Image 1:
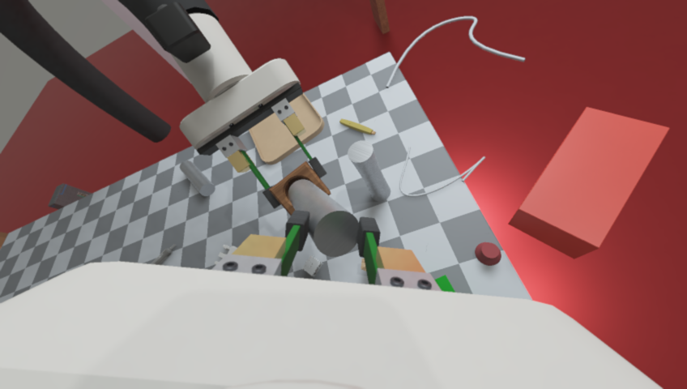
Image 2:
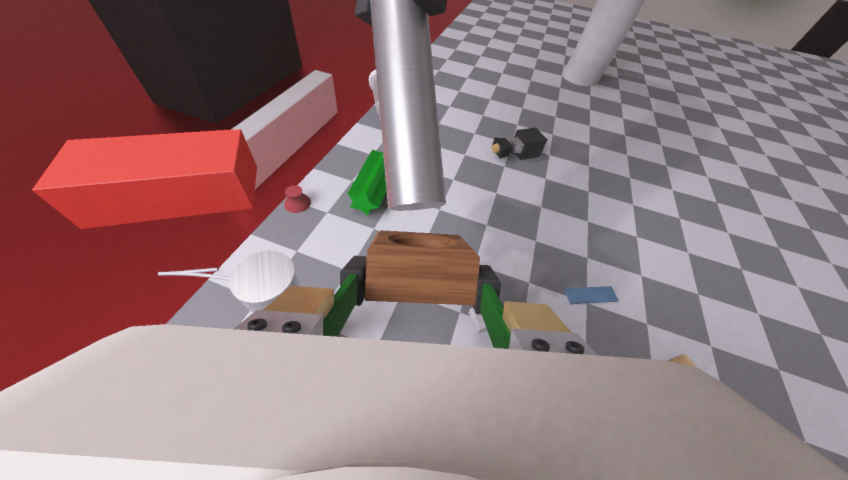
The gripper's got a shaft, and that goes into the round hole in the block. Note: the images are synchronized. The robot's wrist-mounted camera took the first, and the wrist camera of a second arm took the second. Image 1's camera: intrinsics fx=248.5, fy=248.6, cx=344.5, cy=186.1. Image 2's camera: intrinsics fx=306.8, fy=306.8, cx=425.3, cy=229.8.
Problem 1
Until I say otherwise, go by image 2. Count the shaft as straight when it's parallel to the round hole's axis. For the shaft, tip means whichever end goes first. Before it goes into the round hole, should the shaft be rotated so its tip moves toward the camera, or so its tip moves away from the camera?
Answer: It should be rotated so its tip moves away from the camera.
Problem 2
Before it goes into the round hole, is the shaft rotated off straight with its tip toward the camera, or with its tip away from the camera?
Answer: It's rotated with its tip toward the camera.
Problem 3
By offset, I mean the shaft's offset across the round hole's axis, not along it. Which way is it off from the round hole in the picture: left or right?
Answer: Left
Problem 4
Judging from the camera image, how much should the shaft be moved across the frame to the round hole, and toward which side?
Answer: 3.6 mm toward the right
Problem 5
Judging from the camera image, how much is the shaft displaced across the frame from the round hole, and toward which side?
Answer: 3.6 mm toward the left
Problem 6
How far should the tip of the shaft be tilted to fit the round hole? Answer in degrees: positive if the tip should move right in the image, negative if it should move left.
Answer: -9°
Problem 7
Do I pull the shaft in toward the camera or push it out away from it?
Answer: Pull it in toward the camera, 2.6 mm.
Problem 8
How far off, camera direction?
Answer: 2.6 mm too far from the camera.
